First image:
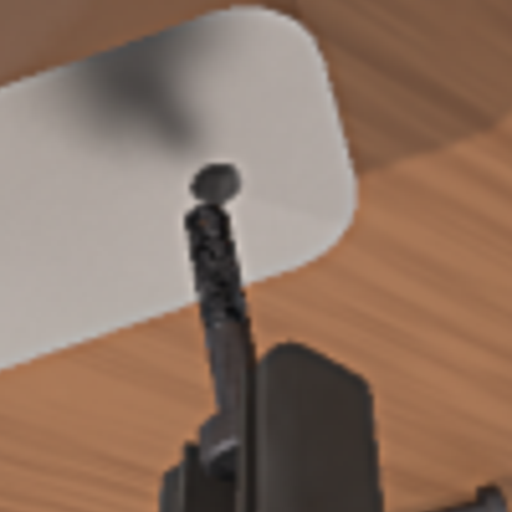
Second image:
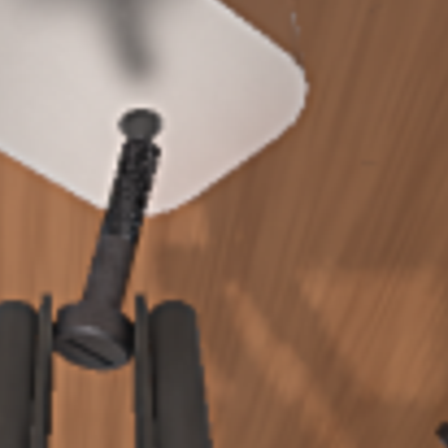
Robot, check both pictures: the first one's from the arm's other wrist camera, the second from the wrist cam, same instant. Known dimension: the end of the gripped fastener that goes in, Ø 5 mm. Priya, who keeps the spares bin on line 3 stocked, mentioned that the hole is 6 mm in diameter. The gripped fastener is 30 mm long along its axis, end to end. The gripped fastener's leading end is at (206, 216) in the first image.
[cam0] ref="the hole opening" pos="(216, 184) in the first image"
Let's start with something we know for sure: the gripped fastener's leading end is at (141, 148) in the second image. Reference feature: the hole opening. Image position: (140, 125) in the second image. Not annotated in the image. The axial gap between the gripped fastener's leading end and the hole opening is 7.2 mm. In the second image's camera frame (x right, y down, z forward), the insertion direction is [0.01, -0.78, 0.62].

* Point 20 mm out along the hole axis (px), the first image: (253, 303)
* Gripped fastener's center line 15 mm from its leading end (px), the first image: (228, 333)
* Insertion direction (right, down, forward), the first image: [-0.21, -0.70, 0.69]
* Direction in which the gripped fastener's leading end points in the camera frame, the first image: [-0.17, -0.84, 0.51]
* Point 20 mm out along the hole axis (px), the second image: (143, 241)
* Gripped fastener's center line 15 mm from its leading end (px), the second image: (116, 245)
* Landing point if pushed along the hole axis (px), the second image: (141, 108)
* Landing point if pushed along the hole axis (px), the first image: (194, 175)
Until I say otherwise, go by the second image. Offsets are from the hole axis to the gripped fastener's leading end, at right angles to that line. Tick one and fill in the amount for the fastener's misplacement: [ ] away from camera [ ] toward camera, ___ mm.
Toward camera, 2.9 mm
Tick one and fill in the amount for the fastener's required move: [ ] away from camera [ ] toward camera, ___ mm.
Away from camera, 2.9 mm
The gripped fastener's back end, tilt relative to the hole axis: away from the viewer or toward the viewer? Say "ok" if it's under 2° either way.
Away
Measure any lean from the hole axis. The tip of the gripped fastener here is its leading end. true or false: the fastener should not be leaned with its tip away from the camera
false
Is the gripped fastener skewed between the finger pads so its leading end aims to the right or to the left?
Right
